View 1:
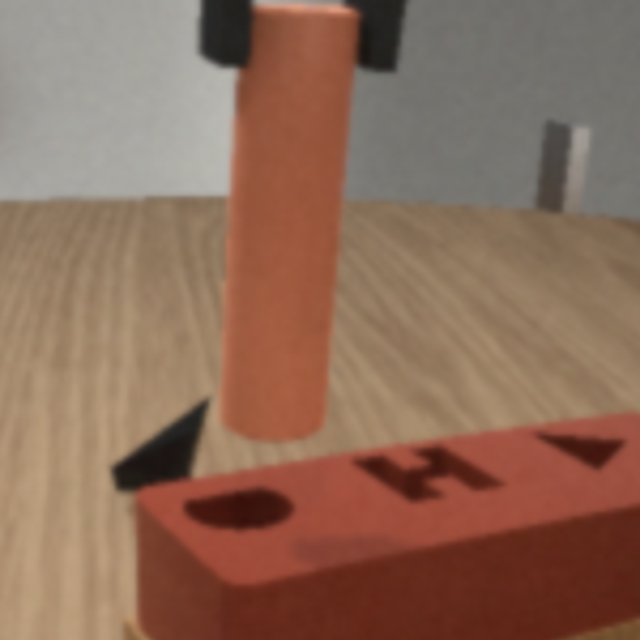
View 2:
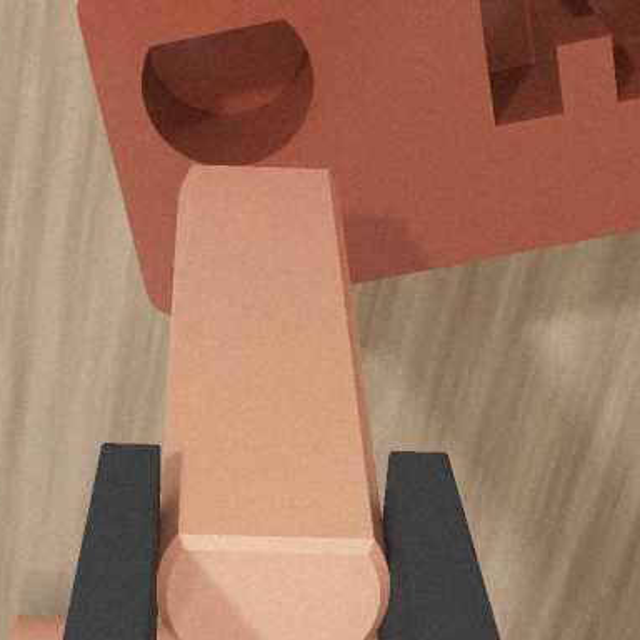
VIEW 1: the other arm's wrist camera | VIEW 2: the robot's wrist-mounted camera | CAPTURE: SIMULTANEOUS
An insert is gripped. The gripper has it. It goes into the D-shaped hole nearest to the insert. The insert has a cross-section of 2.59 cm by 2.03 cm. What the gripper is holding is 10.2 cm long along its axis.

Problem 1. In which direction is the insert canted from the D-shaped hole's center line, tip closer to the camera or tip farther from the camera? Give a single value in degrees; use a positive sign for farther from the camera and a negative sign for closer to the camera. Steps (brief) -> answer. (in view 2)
Tip at (258, 206)
50 mm back along its center line: (264, 362)
If it were straight, that would be at (266, 343)
The difference has a component of 19.2 px farther from the camera
At about 6.68 px/mm, that's 19.2 / 6.68 = 2.9 mm
Its rear end leans asin(2.9 / 50) = 3° that way, so its tip points closer to the camera
So: -3

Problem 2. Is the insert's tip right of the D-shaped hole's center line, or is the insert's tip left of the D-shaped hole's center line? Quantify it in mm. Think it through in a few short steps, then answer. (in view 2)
Tip at (258, 206), D-shaped hole at (227, 85)
Gap along the axis ≈ 27.3 mm
Pushed straight in, it lands at (255, 149)
Its miss has a component of 24.7 px right
Scale that way ≈ 5.79 px/mm
Offset = 24.7 / 5.79 = 4.3 mm
So: 4.3 mm right

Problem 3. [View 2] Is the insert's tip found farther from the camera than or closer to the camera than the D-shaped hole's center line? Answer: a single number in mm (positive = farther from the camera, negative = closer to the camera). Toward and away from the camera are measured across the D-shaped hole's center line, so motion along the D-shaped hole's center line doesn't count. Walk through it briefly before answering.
View 2: tip at (258, 206), D-shaped hole at (227, 85)
View 1: tip at (272, 422), D-shaped hole at (238, 506)
Let g be the gap along the axis, d the offset away from view 2's camera, and s the offset to the right in view 2
s ≈ 4.3 mm
In view 2 it looks 19.1 mm out along the axis: 0.3 g + 0.95 d - 0.02 s = 19.1
In view 1 it looks 21.0 mm out along the axis: 0.91 g - 0.39 d + 0.13 s = 21.0
Solving: g = 27.4 mm, d = 11.5 mm
So: 11.5

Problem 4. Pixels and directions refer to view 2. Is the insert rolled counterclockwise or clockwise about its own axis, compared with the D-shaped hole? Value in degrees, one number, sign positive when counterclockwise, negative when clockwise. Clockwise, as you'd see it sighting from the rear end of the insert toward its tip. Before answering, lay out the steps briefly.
Across its tip, its midline runs from (185, 204) to (331, 209)
Matched to the D-shaped hole, that would run from (187, 220) to (330, 193)
So it's rolled about 14° clockwise
So: -14

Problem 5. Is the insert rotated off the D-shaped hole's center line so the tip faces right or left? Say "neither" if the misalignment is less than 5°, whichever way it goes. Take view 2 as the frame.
neither

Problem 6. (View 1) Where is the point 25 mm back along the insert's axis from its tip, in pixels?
(277, 327)

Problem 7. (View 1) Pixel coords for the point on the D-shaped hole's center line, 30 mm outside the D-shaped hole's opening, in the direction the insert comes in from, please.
(241, 398)

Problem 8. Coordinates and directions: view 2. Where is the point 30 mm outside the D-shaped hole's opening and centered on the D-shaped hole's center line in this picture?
(228, 143)

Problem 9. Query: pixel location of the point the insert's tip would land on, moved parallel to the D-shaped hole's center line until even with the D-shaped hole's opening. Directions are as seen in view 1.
(268, 522)

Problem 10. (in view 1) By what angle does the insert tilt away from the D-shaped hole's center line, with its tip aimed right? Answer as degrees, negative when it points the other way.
-1

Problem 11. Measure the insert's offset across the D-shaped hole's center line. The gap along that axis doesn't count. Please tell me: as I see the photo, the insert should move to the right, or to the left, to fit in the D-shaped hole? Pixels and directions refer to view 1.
To the left

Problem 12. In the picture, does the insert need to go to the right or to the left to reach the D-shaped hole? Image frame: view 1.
It needs to go to the left.
